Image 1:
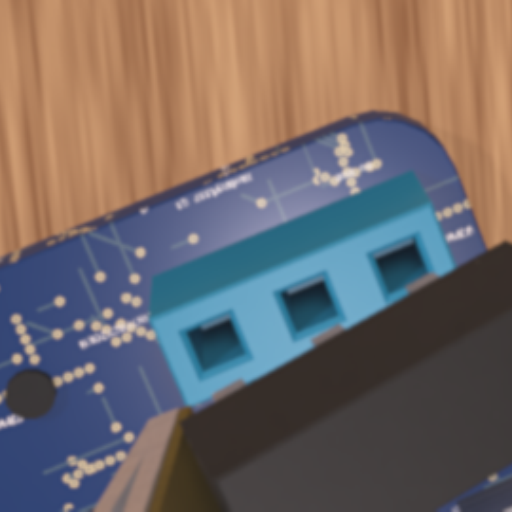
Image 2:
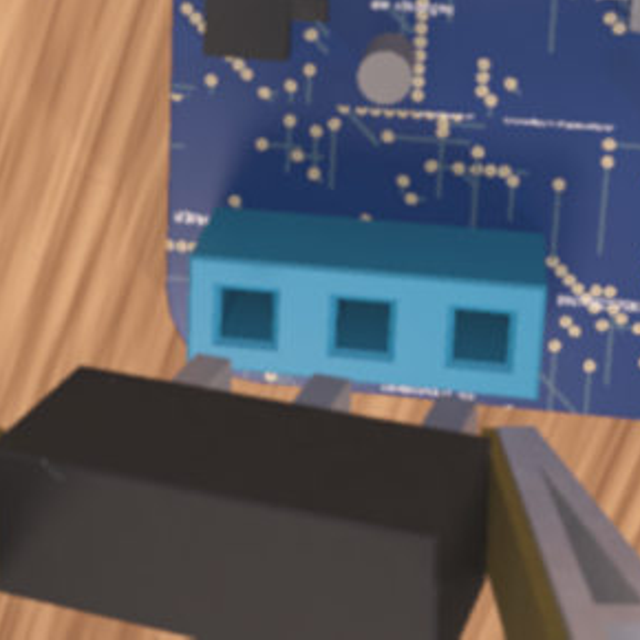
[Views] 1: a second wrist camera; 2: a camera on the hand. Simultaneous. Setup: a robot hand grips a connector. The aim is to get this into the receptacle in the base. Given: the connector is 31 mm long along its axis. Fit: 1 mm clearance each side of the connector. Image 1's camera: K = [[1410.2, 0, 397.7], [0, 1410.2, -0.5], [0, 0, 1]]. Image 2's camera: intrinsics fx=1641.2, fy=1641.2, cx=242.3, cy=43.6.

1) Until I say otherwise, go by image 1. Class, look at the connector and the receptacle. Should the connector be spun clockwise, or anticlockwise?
clockwise

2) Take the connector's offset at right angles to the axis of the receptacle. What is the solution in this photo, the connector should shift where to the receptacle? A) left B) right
A

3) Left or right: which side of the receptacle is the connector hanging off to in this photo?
right

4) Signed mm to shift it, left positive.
1 mm

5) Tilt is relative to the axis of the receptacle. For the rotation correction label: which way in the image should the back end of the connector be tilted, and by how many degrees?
Left, 12°

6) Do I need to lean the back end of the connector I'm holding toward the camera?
No.
